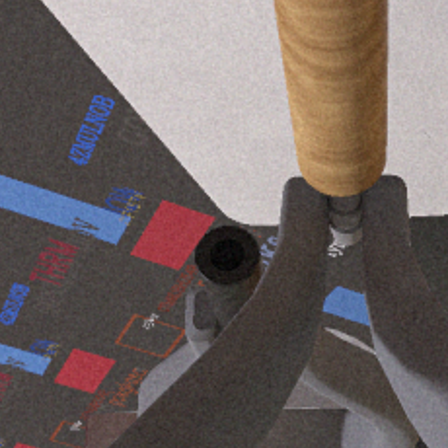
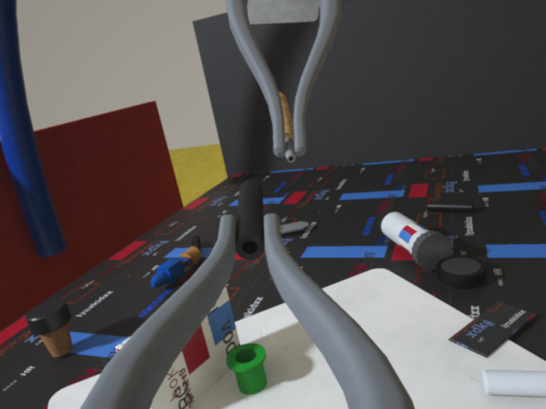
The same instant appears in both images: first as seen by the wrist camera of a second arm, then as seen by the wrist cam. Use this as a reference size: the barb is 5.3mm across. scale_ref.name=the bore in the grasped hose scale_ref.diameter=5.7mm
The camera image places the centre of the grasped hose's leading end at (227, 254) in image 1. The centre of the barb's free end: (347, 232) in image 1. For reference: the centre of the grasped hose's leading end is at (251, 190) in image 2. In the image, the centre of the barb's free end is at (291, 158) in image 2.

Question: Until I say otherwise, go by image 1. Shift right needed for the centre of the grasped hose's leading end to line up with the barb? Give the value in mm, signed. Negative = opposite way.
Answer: 19
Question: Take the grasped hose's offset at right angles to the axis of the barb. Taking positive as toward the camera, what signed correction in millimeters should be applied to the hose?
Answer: +10 mm
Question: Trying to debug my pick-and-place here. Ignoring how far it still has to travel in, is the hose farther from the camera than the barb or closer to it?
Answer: Farther
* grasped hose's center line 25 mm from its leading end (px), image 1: (242, 300)
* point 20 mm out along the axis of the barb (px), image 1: (350, 276)
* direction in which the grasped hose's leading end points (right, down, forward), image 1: [0.03, -0.40, -0.92]
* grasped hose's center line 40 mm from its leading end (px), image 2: (250, 234)
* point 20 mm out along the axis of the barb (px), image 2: (294, 174)
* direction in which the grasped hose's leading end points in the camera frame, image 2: [-0.03, -0.46, 0.89]
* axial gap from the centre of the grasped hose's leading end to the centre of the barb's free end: 25 mm
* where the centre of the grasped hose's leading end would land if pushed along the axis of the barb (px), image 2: (251, 170)
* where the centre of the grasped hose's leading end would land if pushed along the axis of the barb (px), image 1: (208, 198)
